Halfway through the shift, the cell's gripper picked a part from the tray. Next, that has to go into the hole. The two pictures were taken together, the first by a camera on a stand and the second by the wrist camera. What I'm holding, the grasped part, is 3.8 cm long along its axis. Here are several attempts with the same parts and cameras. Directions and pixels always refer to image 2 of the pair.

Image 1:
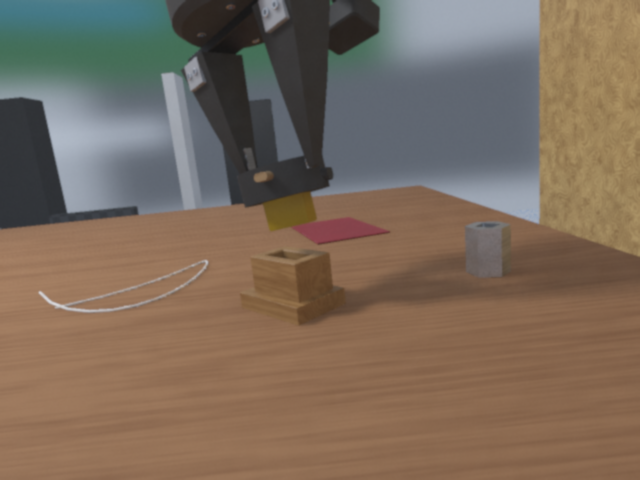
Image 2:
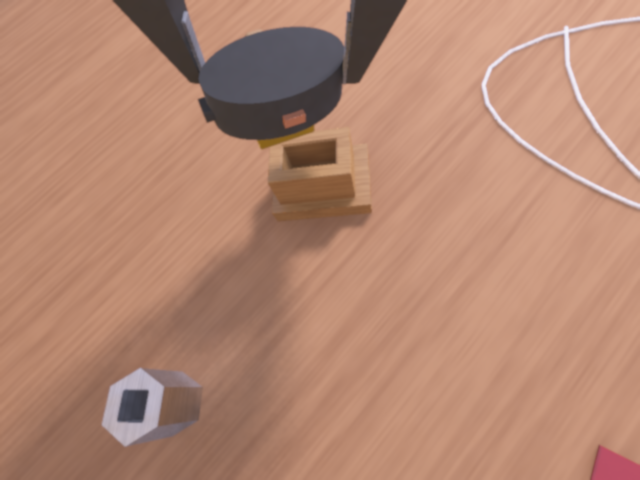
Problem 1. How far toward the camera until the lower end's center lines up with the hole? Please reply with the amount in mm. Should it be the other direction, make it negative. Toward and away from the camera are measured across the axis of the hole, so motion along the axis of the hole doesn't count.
3.0
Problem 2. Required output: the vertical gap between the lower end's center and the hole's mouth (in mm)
19.3 mm

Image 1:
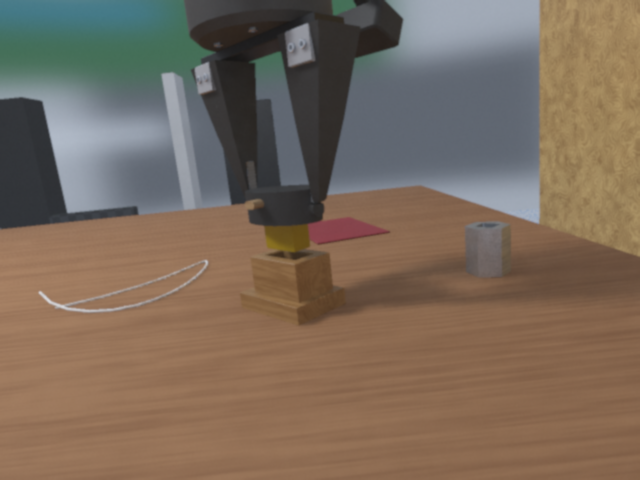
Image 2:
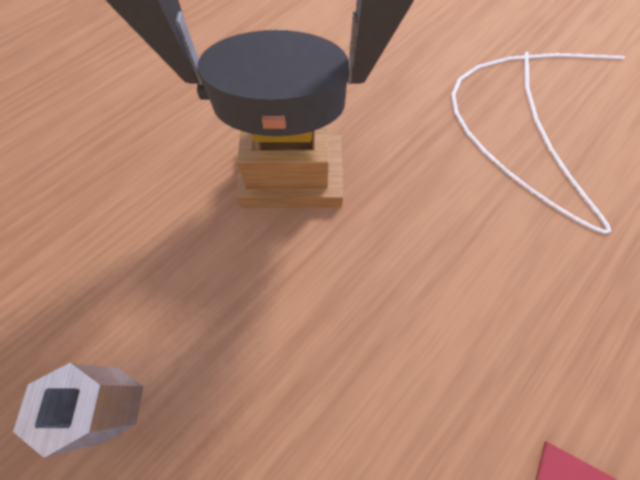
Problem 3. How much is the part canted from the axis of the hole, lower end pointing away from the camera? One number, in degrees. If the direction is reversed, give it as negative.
0
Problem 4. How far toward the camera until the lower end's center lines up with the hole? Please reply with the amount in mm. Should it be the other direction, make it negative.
0.0
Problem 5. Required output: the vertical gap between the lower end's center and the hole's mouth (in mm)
4.3 mm

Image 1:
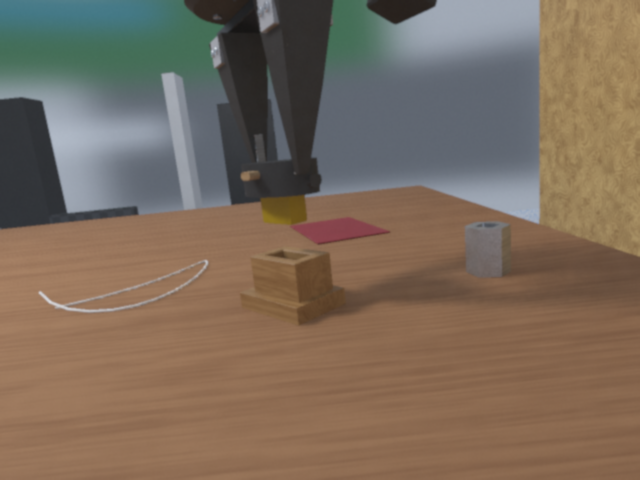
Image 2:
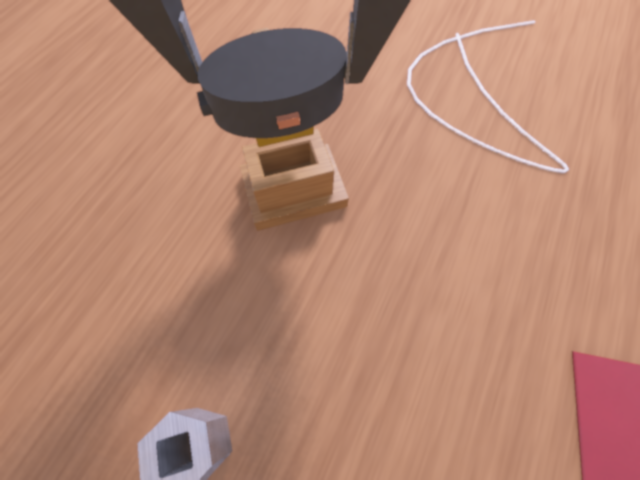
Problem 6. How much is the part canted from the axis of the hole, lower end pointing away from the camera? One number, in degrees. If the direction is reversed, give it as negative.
0
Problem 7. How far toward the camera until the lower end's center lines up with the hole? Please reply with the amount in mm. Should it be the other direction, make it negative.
0.2
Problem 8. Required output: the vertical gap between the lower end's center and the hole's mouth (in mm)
21.3 mm

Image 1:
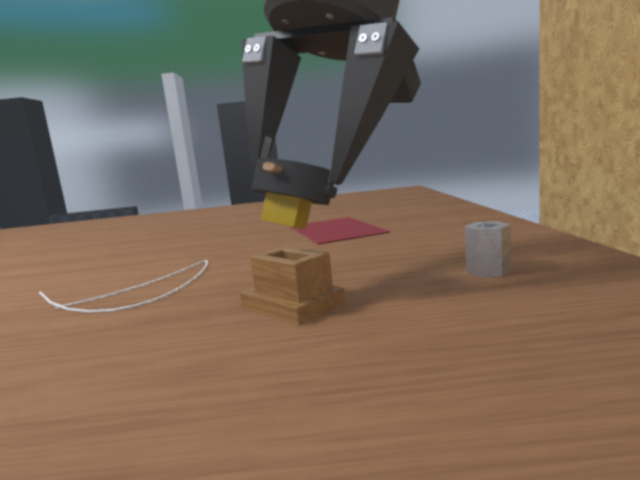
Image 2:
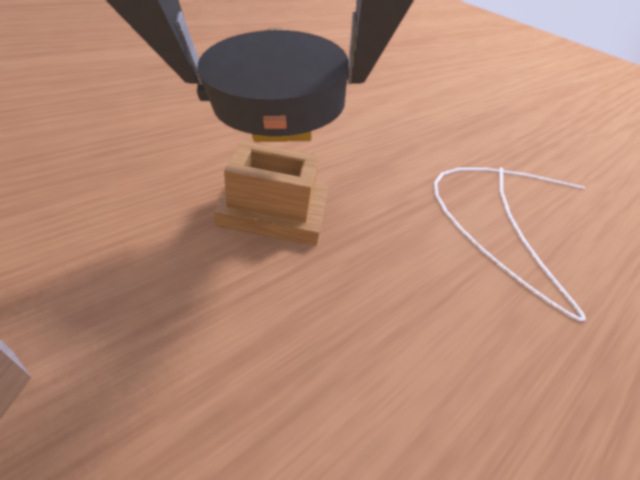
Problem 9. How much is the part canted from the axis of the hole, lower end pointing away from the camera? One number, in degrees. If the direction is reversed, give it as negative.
20
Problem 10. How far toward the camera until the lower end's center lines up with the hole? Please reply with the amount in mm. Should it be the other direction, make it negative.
-1.4
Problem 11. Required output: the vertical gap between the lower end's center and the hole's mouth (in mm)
19.1 mm

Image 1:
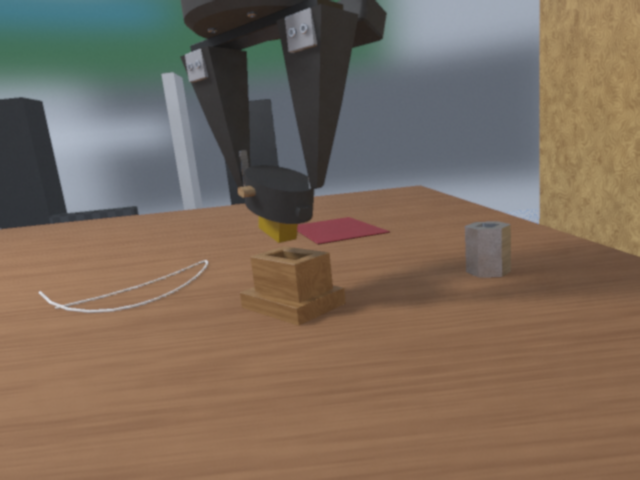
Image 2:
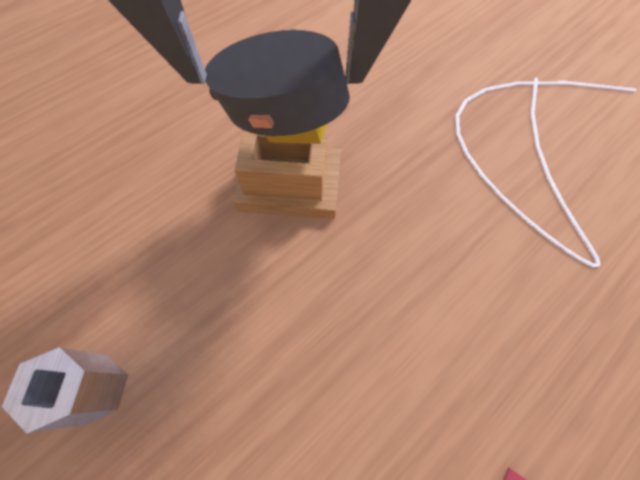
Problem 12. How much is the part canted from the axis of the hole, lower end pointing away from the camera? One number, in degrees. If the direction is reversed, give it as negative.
-6
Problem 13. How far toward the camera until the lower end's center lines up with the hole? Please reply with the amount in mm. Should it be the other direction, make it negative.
-2.0
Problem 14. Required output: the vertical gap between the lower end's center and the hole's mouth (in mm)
12.9 mm
